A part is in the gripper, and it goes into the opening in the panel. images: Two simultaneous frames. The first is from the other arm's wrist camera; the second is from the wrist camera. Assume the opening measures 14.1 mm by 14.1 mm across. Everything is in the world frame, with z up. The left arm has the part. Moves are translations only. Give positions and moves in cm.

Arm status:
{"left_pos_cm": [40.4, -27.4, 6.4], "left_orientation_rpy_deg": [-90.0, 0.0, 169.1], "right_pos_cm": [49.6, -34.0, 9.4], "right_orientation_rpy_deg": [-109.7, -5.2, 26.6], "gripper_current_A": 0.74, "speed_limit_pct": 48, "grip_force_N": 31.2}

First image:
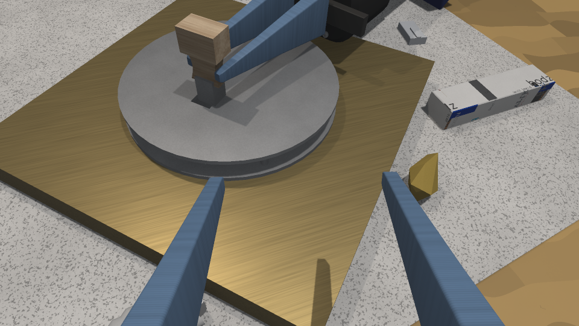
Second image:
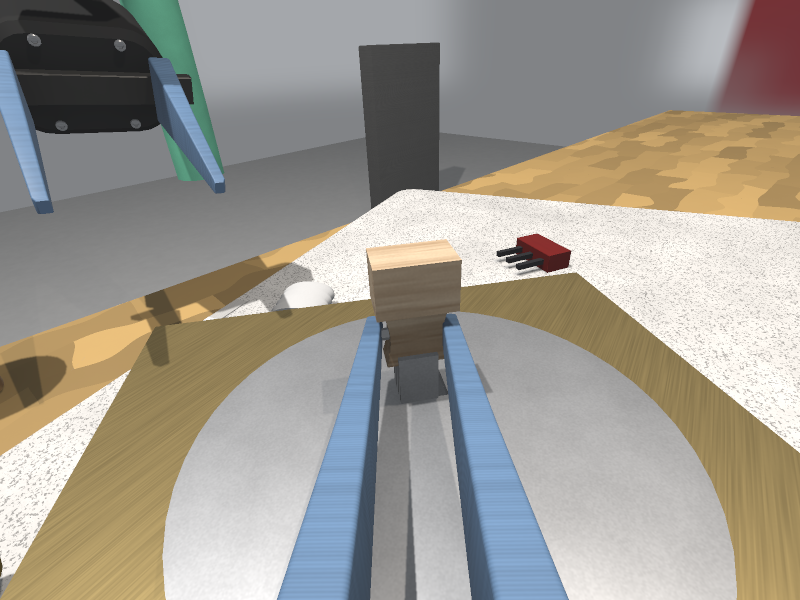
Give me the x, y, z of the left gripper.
[40.4, -27.4, 6.4]
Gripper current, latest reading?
0.74 A
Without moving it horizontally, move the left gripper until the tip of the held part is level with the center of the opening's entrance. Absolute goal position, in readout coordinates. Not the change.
[40.4, -27.4, 6.4]
